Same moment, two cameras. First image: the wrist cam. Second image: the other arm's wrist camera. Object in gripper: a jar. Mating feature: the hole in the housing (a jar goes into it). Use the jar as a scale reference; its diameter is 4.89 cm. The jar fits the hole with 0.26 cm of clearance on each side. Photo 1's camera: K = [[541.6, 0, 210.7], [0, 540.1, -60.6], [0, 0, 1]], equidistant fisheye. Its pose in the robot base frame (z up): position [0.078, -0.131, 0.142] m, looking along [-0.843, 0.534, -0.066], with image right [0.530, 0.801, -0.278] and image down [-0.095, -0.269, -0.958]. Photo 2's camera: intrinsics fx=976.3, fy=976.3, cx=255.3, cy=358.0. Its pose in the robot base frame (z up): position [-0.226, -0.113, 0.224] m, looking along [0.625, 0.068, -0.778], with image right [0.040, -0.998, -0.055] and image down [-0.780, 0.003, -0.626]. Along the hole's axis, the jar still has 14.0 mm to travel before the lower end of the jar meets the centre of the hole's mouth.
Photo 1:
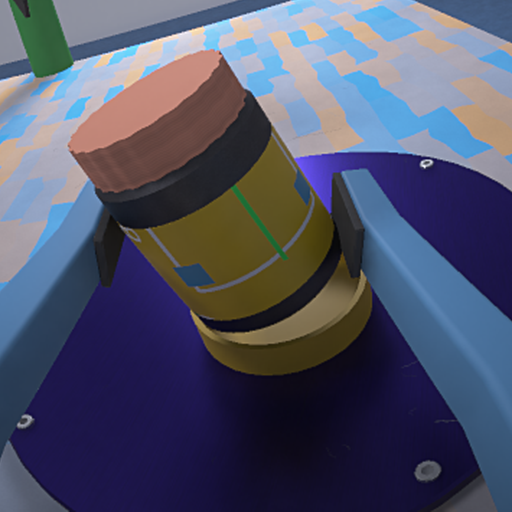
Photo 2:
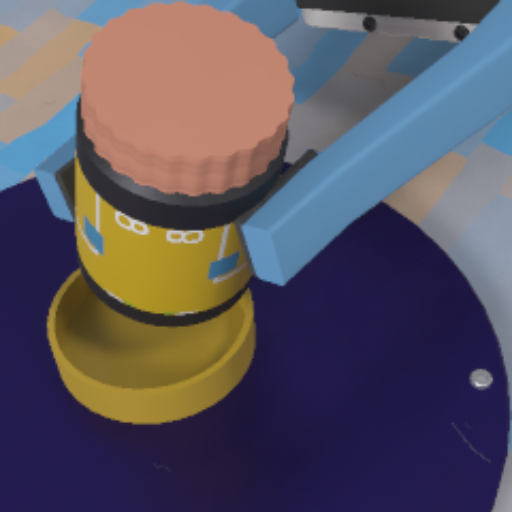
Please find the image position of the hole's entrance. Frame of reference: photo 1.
(276, 284)
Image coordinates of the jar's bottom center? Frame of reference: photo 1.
(269, 273)
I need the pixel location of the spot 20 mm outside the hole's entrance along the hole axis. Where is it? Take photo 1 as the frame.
(261, 239)
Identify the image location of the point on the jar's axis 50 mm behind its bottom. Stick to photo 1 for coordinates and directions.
(177, 148)
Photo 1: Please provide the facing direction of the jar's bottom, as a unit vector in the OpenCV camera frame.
[0.51, 0.86, 0.06]
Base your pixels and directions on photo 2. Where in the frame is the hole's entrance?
(150, 312)
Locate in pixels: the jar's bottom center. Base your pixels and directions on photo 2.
(166, 255)
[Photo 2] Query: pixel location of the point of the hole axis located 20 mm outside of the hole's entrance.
(139, 262)
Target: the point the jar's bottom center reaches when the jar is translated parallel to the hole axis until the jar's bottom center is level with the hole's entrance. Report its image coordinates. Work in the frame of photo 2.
(173, 289)
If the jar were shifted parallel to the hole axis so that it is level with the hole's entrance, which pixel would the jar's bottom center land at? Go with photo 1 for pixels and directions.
(279, 304)
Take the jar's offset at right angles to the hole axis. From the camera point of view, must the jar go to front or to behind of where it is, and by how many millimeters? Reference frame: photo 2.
To front, 6.9 mm
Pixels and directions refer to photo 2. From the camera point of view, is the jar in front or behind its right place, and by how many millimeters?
Behind, 6.9 mm
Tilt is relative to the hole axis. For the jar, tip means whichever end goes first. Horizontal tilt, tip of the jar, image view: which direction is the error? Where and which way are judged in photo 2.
Left
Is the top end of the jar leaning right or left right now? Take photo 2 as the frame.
Right
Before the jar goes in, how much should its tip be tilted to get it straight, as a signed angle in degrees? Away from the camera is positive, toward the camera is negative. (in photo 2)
-11.2°
